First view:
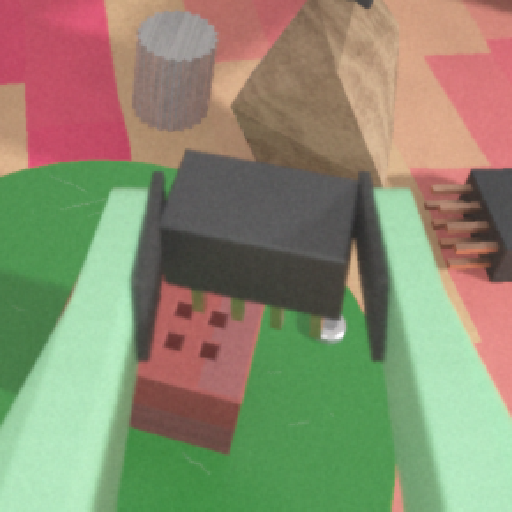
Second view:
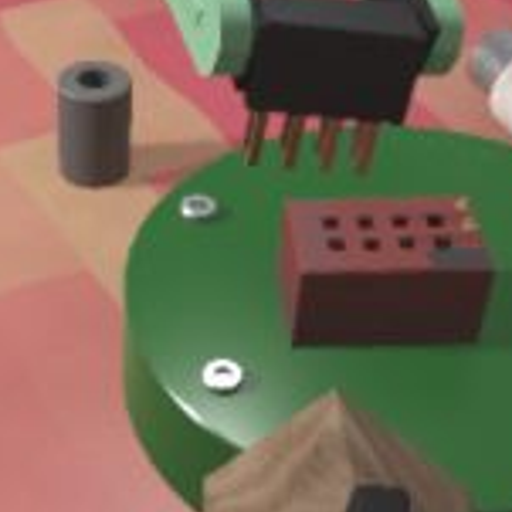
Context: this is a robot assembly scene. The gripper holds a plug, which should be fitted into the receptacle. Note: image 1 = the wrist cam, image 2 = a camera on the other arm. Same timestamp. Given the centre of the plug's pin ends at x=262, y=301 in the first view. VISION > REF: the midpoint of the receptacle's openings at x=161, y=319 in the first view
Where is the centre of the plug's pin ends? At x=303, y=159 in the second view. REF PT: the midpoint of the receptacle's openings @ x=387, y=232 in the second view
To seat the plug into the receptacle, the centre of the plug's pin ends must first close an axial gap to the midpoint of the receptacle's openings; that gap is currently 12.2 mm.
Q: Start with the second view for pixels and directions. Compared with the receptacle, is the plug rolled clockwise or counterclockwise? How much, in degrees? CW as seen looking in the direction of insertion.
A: clockwise, 1°
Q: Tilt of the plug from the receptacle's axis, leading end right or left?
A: left
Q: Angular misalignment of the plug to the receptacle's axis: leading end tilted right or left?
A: left
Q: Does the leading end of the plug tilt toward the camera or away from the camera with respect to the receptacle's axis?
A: toward
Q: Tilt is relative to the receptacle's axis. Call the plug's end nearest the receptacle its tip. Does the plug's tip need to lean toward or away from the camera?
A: It needs to lean away from the camera.
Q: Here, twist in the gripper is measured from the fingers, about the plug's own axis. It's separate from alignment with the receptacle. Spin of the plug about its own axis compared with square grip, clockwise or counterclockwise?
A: clockwise
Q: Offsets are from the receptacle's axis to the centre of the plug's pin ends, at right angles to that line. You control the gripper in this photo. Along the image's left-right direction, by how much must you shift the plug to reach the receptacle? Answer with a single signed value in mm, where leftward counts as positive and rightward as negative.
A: -13.1 mm
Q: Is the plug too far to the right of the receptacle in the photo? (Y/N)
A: N
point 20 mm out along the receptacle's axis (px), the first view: x=172, y=229
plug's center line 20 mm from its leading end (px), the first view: x=261, y=210
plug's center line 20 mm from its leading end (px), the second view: x=336, y=25
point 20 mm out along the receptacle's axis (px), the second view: x=408, y=115
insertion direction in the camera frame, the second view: [0.01, 0.73, 0.68]
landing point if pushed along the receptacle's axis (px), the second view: x=295, y=228
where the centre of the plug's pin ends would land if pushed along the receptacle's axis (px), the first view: x=249, y=352
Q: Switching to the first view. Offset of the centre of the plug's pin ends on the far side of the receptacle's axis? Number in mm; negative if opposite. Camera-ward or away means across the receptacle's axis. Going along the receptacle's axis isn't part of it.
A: -2.7
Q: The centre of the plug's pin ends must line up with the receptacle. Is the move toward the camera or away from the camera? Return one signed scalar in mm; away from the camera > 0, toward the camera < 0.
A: 2.7
